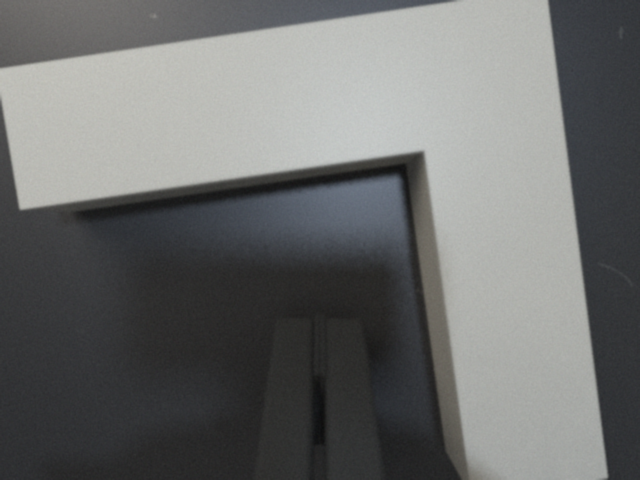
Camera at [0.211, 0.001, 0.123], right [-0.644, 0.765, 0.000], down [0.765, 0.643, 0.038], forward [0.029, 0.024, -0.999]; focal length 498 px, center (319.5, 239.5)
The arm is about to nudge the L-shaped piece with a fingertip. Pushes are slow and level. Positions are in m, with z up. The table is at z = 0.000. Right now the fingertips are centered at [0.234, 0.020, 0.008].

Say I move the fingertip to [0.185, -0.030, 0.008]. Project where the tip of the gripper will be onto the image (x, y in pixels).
[287, 45]

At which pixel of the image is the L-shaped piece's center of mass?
[369, 189]

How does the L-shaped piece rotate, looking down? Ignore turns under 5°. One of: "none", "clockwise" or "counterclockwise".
clockwise

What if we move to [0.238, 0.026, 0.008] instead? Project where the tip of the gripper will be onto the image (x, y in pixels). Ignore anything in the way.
[323, 377]

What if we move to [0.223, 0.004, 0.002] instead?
[293, 266]
